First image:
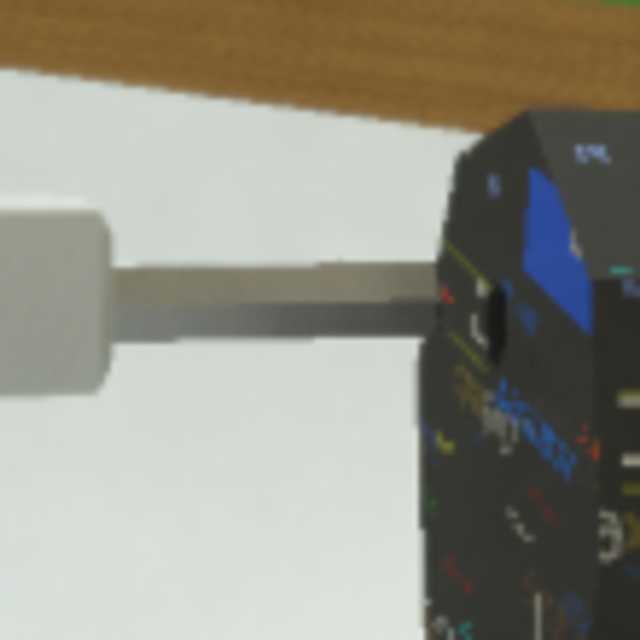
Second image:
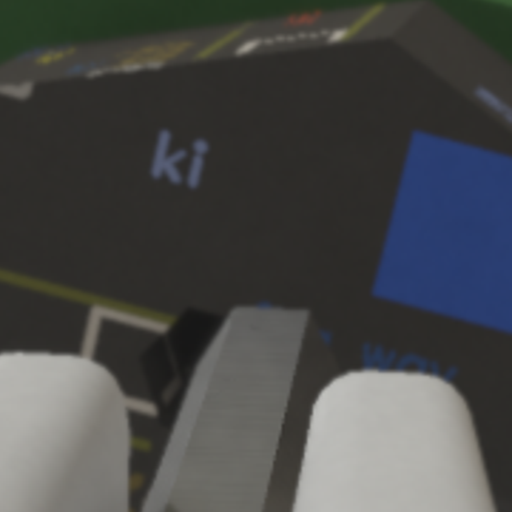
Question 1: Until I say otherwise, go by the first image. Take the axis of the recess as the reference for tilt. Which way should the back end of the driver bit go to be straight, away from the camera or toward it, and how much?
Away from the camera, 5 degrees.
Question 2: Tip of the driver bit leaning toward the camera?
No
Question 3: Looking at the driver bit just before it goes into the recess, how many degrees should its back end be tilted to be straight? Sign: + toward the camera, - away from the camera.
-5°
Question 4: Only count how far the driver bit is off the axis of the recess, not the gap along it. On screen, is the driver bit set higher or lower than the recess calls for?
higher
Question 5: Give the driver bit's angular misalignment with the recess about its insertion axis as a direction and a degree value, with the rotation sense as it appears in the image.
anticlockwise 11 deg
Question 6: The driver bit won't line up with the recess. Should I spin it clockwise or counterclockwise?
Spin it 11° clockwise.
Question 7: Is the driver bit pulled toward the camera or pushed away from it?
pulled
